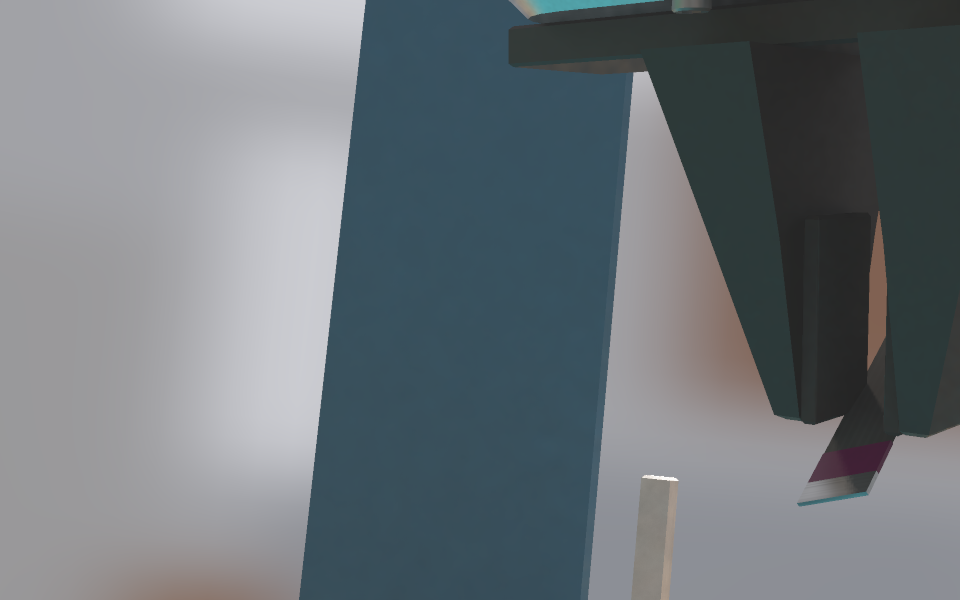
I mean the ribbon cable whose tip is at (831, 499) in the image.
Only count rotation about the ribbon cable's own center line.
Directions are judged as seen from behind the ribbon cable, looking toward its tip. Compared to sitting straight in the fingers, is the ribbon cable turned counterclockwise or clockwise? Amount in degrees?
18.2° clockwise
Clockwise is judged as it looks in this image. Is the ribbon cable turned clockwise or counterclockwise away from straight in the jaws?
counterclockwise
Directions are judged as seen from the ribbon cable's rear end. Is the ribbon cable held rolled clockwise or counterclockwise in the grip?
clockwise
